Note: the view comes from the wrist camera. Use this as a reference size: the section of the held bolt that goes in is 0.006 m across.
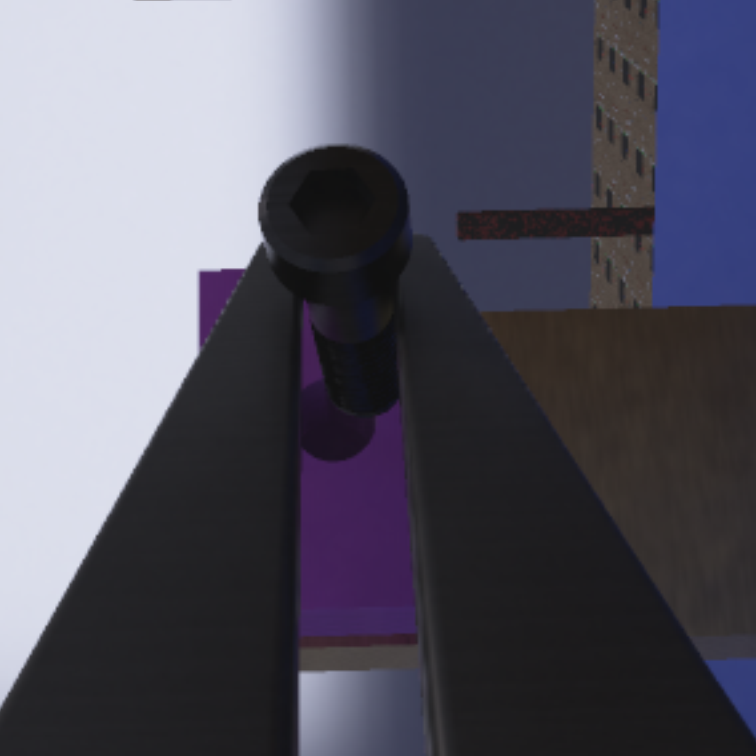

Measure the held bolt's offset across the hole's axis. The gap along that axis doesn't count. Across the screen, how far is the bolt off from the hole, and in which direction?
2.3 mm to the right

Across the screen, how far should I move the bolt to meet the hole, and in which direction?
2.3 mm to the left

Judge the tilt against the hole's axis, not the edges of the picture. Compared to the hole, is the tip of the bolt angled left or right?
Right.

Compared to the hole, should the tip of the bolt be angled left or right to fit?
Left.

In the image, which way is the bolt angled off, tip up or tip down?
Tip down
